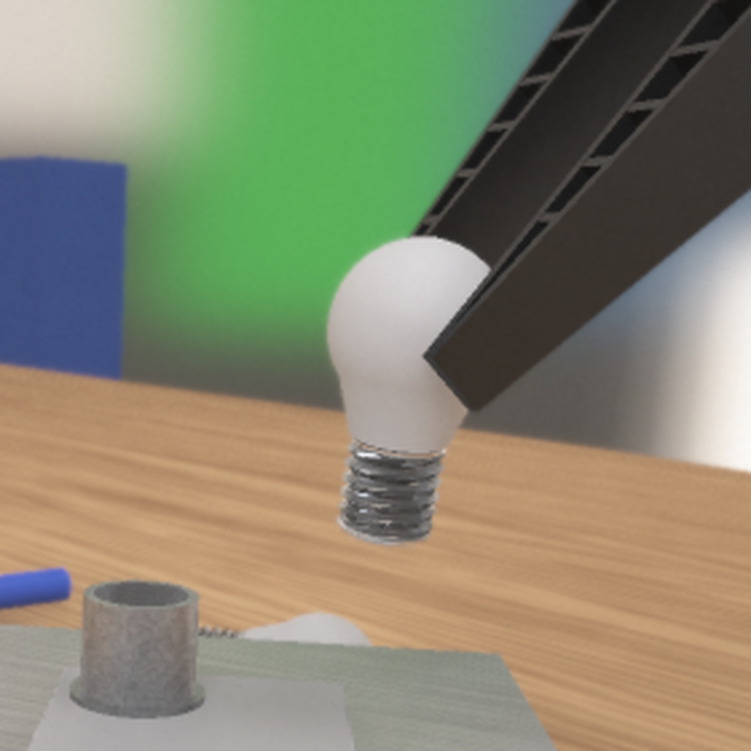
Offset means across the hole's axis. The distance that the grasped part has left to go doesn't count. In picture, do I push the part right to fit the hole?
No

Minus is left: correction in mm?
-42 mm

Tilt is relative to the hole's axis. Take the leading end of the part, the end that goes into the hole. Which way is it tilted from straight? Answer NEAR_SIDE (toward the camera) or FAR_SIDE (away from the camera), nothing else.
FAR_SIDE

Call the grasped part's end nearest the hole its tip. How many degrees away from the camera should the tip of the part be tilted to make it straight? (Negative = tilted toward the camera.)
-9°

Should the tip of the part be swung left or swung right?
It should be swung right.

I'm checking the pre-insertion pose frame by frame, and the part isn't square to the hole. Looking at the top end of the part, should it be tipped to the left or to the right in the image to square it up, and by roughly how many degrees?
To the left, about 4°
